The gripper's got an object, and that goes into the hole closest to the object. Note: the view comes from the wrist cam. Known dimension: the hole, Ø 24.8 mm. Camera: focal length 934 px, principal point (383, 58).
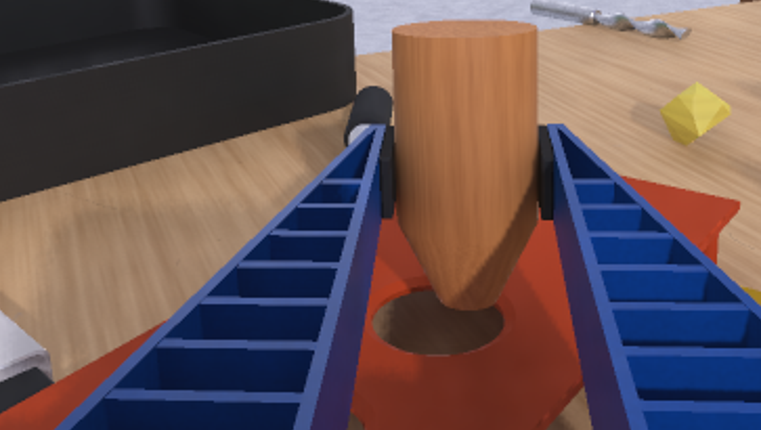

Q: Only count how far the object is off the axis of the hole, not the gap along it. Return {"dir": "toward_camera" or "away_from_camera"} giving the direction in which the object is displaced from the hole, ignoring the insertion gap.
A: {"dir": "toward_camera"}

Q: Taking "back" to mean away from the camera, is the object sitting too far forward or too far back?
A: too far forward

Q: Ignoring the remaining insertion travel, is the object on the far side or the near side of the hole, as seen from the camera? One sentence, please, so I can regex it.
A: It is on the near side.

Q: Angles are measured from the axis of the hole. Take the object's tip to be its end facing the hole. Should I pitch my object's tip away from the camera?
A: Yes.

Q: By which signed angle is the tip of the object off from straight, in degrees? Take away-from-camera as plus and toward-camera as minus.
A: -6.1°

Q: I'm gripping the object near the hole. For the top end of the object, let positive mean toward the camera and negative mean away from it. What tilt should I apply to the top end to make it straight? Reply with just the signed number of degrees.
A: 6.1

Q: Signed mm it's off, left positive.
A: -5.6 mm

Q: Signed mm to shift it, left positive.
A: 5.6 mm

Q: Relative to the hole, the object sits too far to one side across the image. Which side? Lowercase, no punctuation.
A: right
